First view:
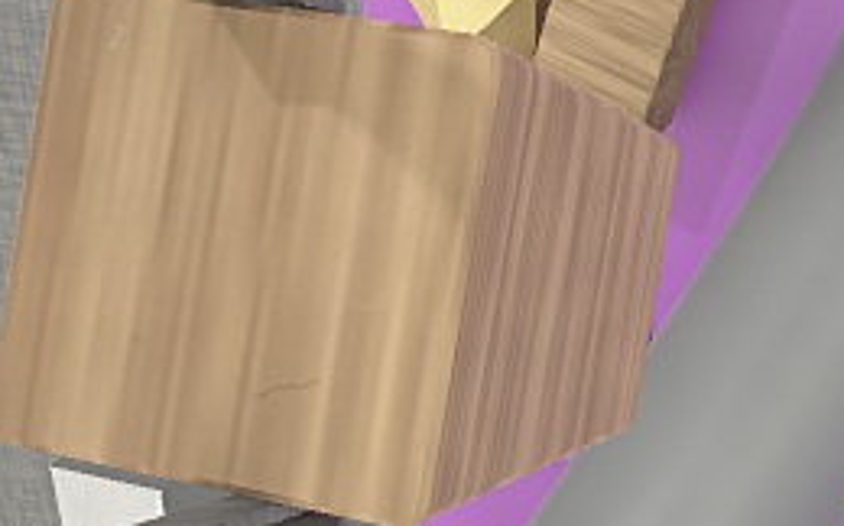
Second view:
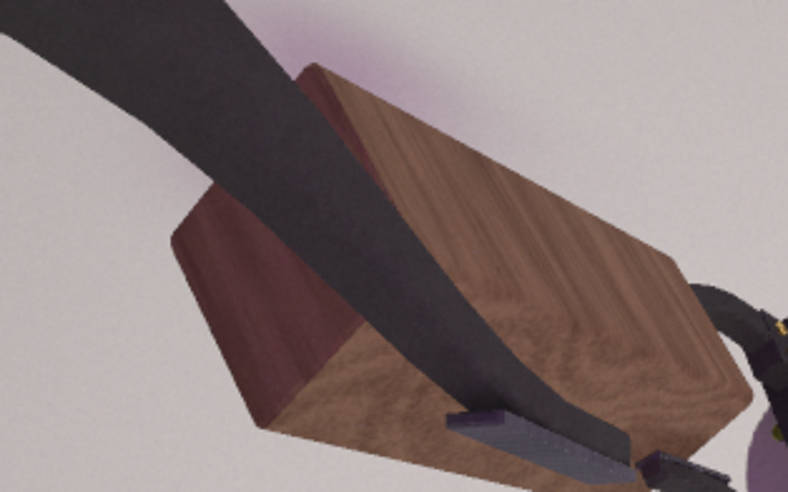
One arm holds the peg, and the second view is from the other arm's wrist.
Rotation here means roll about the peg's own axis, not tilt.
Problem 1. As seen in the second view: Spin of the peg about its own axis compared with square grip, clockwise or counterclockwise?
Counterclockwise

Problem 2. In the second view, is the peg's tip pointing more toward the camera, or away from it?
Toward

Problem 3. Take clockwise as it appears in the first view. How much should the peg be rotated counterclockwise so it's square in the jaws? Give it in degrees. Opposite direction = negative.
+10

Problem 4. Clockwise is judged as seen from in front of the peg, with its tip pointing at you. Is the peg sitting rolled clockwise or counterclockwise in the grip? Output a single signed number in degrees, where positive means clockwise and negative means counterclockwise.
-10
